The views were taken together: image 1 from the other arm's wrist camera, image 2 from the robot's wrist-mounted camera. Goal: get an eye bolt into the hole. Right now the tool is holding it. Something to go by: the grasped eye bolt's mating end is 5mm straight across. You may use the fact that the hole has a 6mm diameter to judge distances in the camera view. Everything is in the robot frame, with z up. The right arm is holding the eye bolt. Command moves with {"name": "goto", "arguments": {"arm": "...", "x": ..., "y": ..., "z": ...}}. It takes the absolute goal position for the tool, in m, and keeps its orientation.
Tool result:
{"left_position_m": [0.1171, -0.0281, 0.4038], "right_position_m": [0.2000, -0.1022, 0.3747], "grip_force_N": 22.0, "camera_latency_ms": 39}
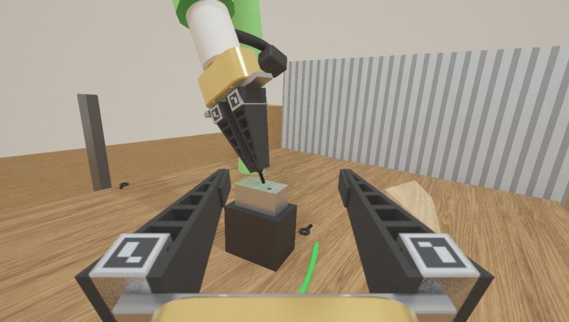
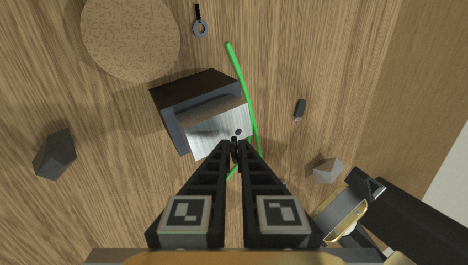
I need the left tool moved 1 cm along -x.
{"name": "goto", "arguments": {"arm": "left", "x": 0.1071, "y": -0.0281, "z": 0.4038}}
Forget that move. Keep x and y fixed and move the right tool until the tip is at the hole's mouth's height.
{"name": "goto", "arguments": {"arm": "right", "x": 0.2000, "y": -0.1022, "z": 0.3700}}
